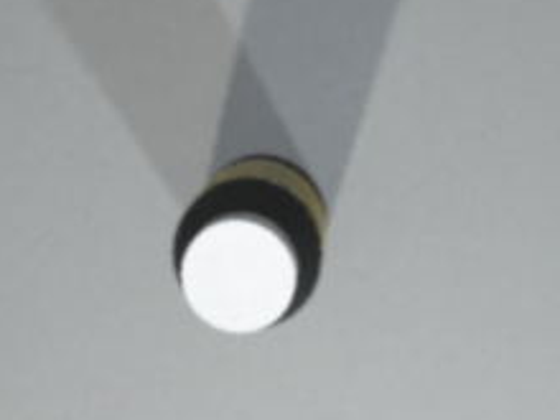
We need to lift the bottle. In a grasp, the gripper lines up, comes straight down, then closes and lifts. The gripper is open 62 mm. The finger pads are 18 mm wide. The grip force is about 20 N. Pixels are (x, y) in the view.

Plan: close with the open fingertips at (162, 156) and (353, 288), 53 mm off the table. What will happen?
It's held firmly, and lifts cleanly.
